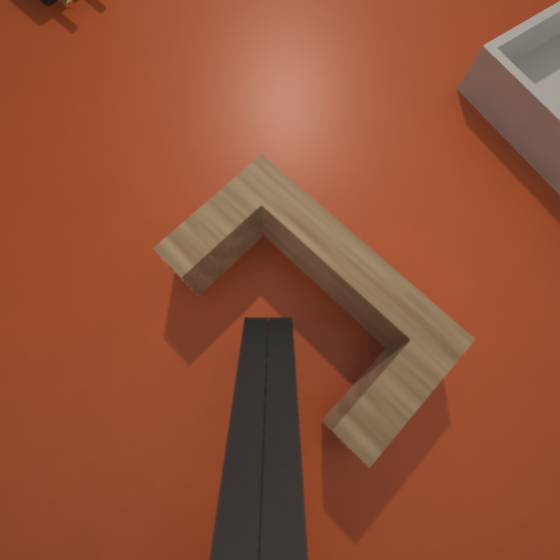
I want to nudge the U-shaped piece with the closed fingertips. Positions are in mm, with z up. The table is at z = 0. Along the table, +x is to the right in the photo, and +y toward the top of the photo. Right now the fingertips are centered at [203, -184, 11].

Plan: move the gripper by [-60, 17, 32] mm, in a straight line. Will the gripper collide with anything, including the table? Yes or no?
No

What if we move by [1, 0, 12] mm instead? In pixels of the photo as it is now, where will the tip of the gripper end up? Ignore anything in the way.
[272, 336]

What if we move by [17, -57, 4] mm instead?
[320, 513]

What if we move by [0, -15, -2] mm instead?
[268, 380]

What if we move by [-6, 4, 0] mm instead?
[252, 329]
